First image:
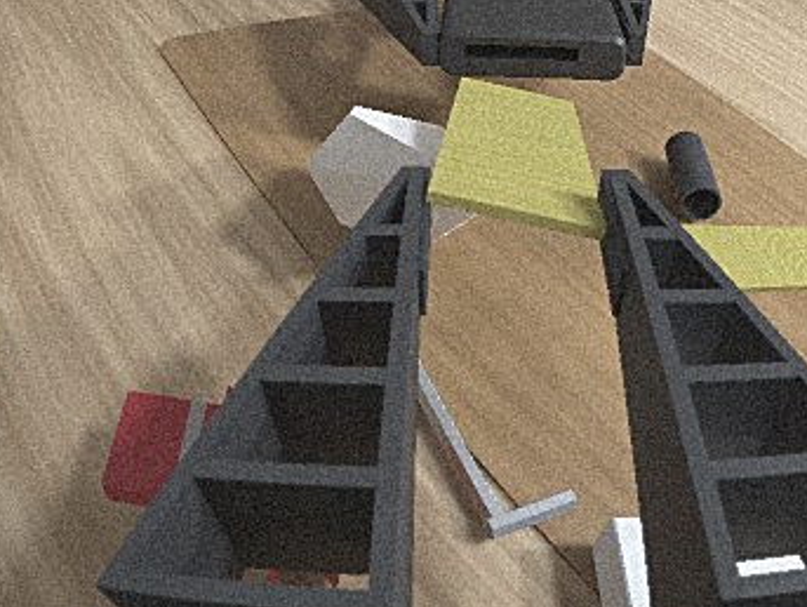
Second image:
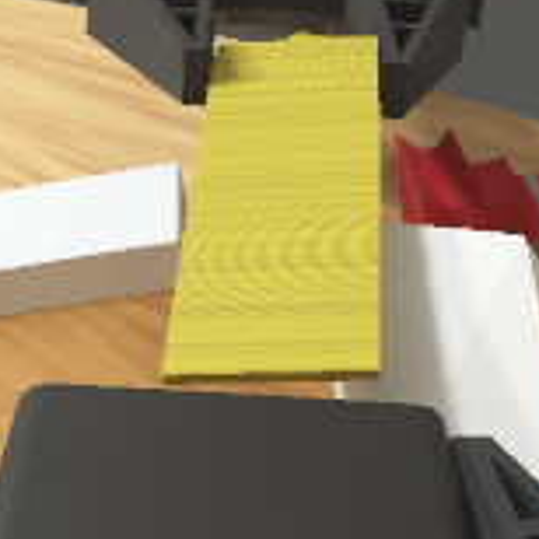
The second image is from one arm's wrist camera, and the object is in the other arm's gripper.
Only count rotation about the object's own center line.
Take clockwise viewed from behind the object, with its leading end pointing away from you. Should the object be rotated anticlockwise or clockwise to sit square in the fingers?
Anticlockwise

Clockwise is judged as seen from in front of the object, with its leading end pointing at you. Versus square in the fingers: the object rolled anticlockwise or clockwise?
Anticlockwise
